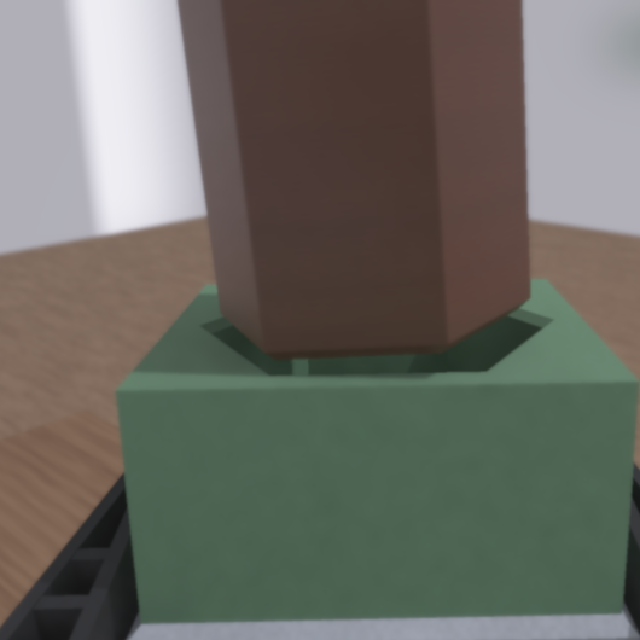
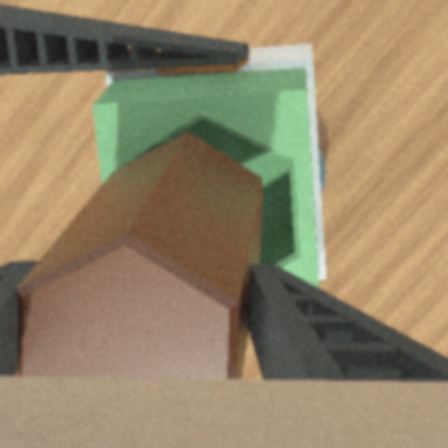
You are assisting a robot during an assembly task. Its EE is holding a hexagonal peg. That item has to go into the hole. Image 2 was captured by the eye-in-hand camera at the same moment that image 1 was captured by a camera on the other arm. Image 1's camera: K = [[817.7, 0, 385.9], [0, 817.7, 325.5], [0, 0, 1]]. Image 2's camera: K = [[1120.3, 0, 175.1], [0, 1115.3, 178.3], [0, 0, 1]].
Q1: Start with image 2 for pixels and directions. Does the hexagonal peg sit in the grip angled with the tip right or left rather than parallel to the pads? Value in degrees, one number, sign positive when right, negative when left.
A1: 7
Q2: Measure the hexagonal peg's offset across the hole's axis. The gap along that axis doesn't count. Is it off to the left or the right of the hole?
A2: left
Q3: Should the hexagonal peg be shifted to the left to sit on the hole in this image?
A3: No
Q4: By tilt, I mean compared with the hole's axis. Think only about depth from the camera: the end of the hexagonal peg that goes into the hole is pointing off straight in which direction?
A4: Away from the camera
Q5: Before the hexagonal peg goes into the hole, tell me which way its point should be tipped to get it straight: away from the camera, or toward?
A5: Toward
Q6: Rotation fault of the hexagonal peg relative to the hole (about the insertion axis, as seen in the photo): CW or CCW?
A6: CW
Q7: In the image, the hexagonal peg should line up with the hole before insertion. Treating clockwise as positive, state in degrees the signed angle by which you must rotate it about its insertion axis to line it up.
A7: -6°
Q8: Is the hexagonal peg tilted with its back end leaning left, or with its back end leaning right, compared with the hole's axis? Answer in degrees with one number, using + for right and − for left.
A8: -1
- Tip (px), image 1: (373, 316)
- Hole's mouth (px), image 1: (377, 322)
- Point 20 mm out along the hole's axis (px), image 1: (374, 141)
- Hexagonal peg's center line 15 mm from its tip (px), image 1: (361, 175)
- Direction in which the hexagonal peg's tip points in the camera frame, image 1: [0.08, 0.96, 0.28]
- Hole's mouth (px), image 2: (208, 213)
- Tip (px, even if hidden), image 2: (187, 215)
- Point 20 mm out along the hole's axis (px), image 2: (199, 246)
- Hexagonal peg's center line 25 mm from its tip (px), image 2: (171, 250)
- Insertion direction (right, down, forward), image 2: [0.11, -0.28, 0.96]
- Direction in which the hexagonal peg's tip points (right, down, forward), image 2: [0.12, -0.21, 0.97]
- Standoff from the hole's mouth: 2 mm
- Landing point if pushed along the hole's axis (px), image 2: (187, 212)
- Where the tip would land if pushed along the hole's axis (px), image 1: (373, 332)
